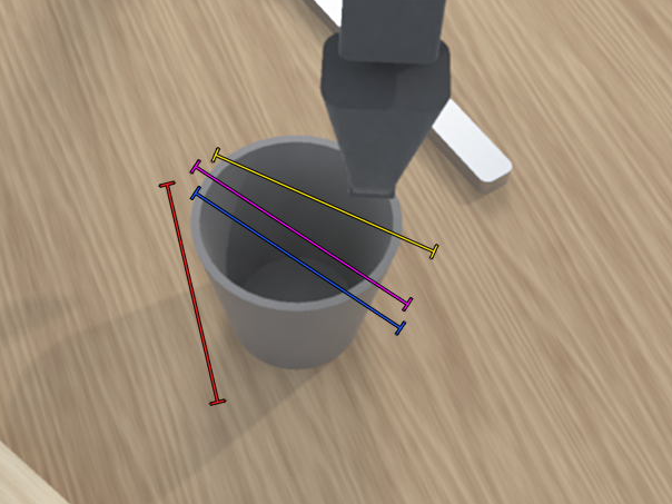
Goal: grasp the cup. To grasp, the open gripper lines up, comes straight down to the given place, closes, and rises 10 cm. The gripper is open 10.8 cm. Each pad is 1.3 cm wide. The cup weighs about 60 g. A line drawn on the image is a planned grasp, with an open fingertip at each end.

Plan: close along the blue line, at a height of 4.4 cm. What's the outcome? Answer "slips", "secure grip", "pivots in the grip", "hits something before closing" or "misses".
secure grip
